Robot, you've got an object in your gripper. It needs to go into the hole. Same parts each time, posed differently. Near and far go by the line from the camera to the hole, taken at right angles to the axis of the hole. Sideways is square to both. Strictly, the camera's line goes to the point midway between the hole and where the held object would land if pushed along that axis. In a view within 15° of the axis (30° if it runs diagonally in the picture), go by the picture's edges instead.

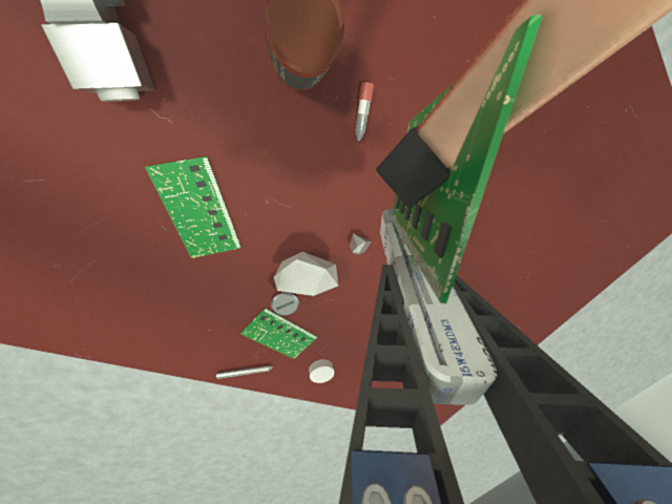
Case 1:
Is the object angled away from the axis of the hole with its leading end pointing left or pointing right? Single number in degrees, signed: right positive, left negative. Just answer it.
-2
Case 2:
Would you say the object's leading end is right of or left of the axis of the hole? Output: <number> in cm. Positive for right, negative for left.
-0.29

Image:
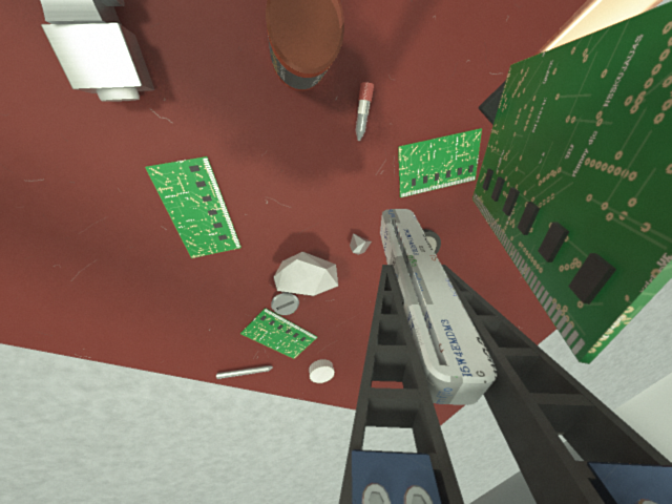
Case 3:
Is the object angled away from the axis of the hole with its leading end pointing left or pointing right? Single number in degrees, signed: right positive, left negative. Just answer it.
3
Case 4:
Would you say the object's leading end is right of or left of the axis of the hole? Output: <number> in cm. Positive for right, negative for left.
2.96

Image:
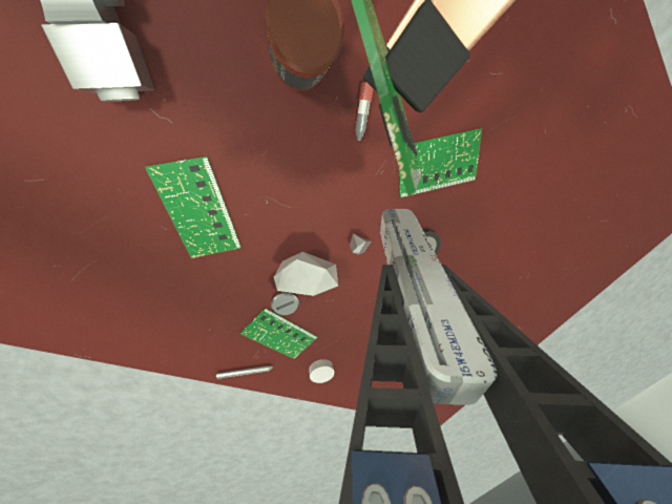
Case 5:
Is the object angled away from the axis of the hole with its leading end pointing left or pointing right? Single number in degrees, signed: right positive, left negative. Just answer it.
25
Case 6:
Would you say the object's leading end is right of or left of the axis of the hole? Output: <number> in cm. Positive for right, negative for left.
-0.30

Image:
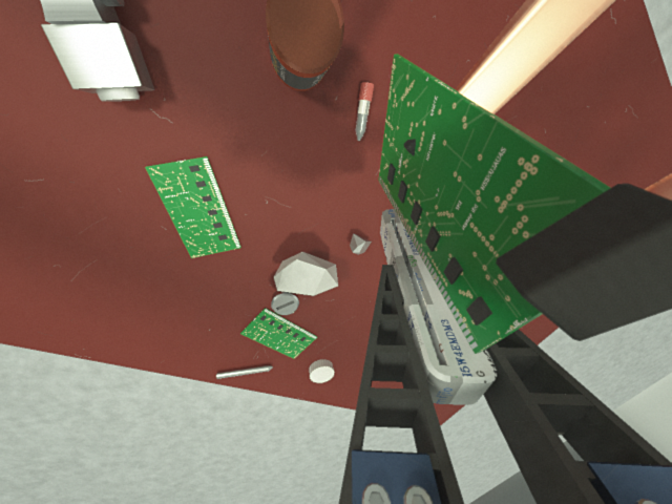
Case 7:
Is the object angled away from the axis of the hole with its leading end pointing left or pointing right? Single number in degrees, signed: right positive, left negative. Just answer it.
-5
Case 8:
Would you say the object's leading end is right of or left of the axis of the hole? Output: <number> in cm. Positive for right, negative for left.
0.01
